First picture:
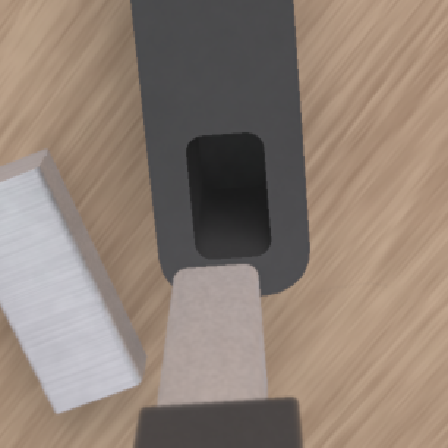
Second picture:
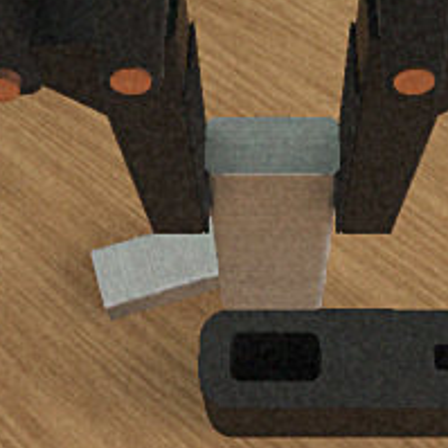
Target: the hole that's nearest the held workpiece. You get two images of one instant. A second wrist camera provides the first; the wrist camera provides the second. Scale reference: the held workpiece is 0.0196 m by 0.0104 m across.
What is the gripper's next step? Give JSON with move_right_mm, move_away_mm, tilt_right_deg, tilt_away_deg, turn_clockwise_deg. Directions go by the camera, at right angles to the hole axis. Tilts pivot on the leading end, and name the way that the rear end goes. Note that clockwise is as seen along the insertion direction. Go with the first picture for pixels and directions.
{"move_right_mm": 0.4, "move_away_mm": -0.8, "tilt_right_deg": 0, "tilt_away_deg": 0, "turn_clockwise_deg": 0}
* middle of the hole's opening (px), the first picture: (229, 196)
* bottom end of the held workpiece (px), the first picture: (221, 338)
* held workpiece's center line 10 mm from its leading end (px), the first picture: (219, 390)
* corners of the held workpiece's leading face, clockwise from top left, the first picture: (172, 269), (257, 263), (269, 404), (187, 410)
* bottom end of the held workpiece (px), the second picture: (272, 286)
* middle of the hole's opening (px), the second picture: (274, 356)
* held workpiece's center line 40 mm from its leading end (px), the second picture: (272, 178)
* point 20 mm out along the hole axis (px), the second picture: (275, 324)
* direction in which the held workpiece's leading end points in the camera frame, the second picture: [0.00, 0.29, 0.96]
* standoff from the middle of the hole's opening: 39.1 mm
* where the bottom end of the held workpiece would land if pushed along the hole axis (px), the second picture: (271, 354)
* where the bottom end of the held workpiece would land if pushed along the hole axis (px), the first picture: (226, 201)
